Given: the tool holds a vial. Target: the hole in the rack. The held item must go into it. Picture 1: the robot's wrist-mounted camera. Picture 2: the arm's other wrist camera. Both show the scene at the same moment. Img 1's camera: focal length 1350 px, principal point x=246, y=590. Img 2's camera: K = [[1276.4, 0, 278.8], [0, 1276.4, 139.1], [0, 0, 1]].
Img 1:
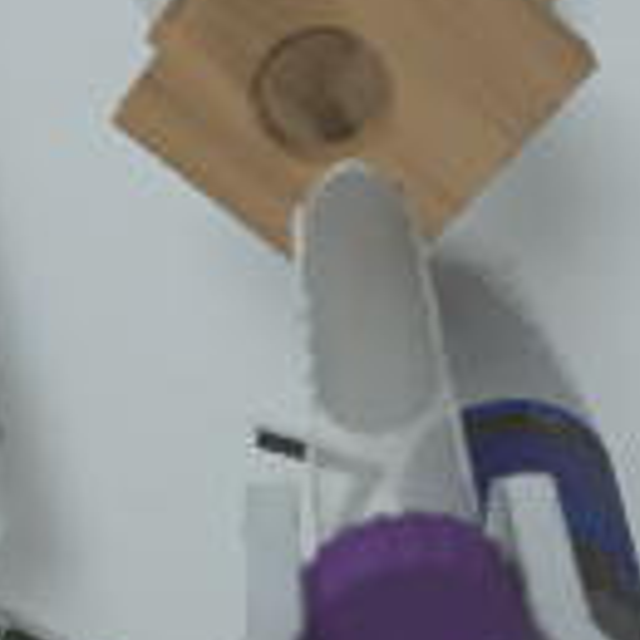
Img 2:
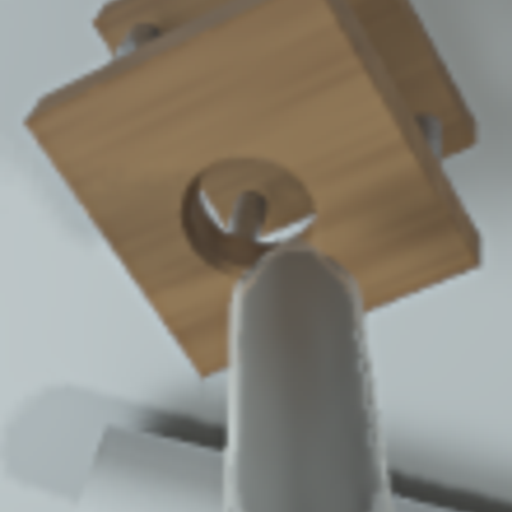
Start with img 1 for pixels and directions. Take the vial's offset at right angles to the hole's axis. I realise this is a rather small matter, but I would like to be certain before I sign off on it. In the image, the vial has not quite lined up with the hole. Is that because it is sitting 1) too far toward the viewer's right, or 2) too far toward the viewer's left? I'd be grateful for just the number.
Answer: 1
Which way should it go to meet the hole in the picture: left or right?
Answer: Left
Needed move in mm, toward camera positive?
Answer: 5.0 mm
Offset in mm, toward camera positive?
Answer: -5.0 mm
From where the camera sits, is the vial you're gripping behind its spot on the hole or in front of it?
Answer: Behind
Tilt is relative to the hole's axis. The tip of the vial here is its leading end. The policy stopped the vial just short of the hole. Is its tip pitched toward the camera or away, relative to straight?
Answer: Its tip is pitched toward the camera.
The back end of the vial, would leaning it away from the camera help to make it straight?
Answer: No
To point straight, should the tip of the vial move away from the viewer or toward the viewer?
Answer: away
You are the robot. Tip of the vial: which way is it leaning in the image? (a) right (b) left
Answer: b
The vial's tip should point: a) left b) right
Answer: b
